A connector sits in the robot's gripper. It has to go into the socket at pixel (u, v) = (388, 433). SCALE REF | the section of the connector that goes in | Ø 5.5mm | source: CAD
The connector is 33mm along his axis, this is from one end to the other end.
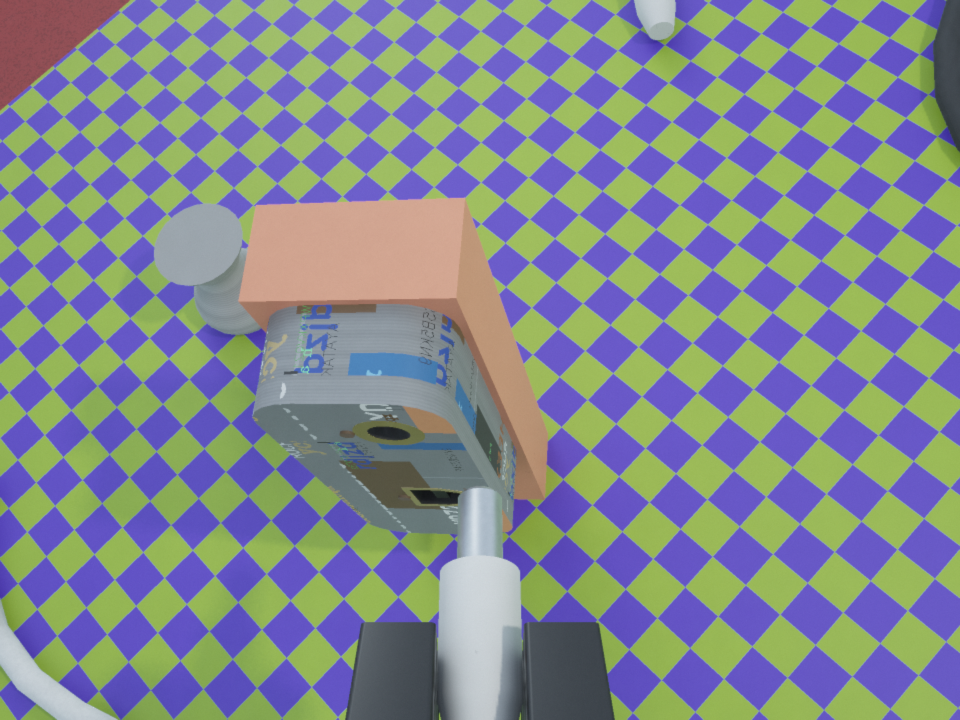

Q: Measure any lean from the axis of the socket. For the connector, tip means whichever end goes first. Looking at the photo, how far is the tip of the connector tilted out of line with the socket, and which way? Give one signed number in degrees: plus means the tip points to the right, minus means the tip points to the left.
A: -3°
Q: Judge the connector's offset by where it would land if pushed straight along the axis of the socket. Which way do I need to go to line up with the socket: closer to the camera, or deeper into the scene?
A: Deeper into the scene.
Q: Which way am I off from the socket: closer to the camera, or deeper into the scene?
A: Closer to the camera.
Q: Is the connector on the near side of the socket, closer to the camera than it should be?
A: Yes
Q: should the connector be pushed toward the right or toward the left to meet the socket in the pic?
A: toward the left
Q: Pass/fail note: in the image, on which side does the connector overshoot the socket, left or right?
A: Right
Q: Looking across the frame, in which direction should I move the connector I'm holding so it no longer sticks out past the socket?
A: To the left.
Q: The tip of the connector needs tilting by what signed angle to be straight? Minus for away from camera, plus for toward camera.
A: +16°
